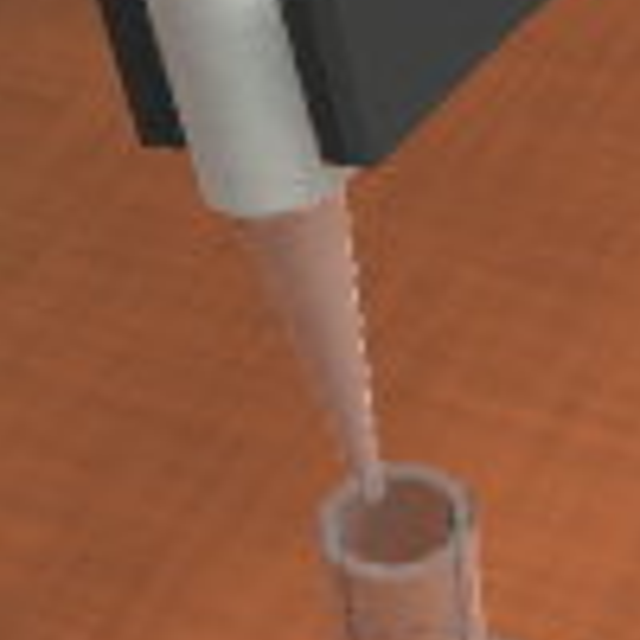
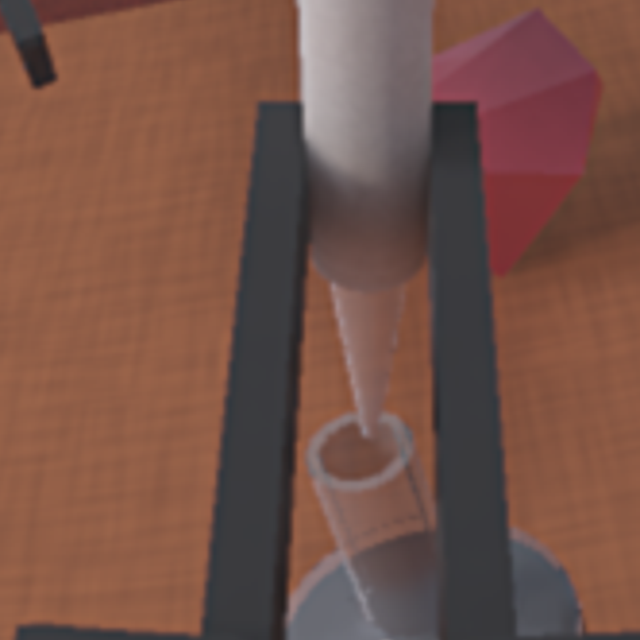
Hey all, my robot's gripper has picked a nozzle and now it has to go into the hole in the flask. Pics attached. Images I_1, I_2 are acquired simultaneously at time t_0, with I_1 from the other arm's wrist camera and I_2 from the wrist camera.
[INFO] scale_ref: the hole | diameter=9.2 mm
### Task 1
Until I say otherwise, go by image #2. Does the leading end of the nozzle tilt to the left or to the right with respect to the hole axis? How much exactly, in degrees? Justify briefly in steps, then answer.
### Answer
Leading end at [370, 434]
50 mm back along its center line: [366, 80]
If it were straight, that would be at [250, 64]
The difference has a component of 104.1 px to the right
At about 11.16 px/mm, that's 104.1 / 11.16 = 9.3 mm
Its top leans asin(9.3 / 50) = 11° that way, so its leading end points to the left
=> Left, 11°

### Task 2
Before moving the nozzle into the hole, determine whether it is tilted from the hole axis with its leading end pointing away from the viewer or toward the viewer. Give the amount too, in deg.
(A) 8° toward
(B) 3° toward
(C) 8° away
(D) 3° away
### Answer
C
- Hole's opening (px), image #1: [395, 520]
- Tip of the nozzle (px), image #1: [372, 496]
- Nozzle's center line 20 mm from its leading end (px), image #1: [310, 277]
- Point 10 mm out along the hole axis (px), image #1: [385, 428]
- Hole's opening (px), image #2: [359, 449]
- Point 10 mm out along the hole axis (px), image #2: [338, 389]
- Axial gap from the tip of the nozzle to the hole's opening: 2.1 mm
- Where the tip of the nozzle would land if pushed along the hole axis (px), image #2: [375, 446]
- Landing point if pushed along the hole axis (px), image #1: [374, 515]
